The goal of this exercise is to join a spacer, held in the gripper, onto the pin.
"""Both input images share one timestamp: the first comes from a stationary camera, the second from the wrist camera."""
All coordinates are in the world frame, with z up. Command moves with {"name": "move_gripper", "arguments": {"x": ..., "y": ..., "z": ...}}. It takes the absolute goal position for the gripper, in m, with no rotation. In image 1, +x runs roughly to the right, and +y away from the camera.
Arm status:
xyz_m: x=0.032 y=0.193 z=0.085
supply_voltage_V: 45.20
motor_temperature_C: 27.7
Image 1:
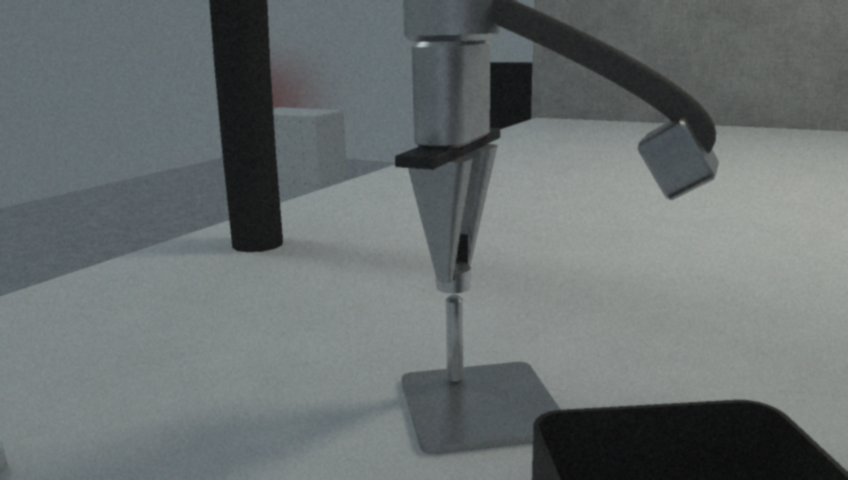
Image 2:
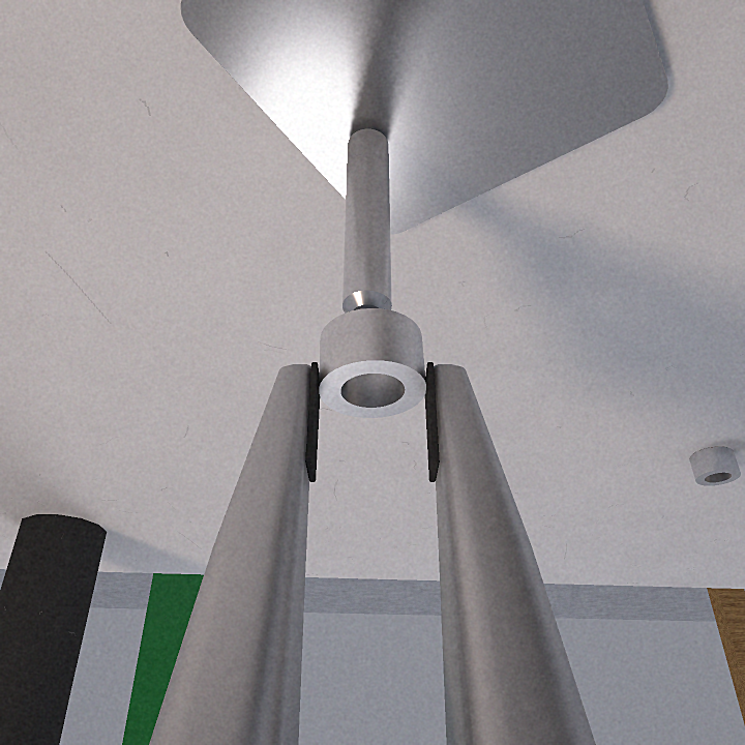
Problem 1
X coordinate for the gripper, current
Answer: 0.032
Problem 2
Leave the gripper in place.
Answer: {"name": "move_gripper", "arguments": {"x": 0.032, "y": 0.193, "z": 0.085}}
